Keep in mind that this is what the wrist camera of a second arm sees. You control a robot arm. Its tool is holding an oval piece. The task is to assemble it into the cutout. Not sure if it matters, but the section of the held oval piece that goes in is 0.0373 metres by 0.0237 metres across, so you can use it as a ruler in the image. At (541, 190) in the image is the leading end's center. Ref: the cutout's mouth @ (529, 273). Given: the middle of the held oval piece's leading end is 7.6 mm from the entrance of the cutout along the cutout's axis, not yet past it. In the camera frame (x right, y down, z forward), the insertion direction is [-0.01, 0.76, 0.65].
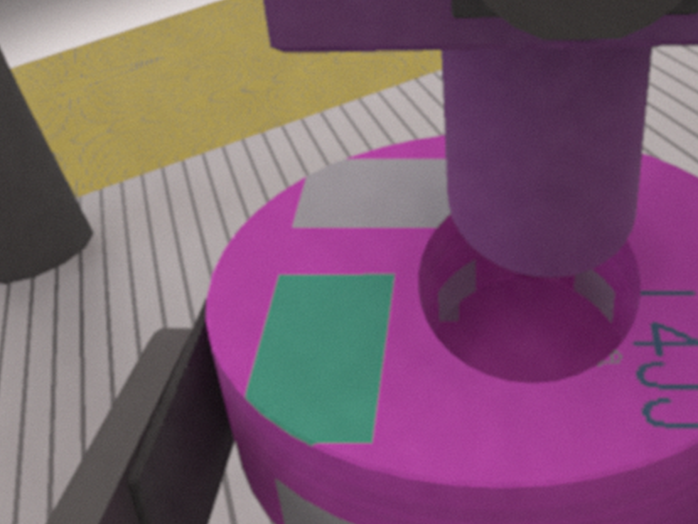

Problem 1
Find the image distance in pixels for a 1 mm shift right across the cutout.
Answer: 8.0

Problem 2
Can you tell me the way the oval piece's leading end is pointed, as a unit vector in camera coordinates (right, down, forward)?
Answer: [-0.01, 0.76, 0.65]

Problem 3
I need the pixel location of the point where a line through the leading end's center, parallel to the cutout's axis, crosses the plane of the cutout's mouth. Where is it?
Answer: (539, 240)

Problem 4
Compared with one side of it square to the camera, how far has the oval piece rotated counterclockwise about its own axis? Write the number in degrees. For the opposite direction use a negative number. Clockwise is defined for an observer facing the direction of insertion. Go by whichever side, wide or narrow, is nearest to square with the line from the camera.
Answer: +5

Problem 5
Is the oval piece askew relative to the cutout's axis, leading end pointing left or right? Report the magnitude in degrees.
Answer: 0°

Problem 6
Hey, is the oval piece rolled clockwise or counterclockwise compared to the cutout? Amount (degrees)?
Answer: Counterclockwise, 3°

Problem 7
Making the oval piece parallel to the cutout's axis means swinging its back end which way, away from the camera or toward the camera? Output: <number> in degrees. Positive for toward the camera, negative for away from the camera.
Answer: 0

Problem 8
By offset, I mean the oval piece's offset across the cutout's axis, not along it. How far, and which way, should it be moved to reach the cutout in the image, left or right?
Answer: 1.3 mm left

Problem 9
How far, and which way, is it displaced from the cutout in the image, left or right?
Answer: 1.3 mm right

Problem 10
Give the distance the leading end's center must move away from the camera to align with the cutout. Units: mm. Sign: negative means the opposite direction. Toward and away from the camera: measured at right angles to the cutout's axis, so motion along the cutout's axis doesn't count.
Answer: -7.3

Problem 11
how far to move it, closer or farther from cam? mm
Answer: closer, 7.3 mm
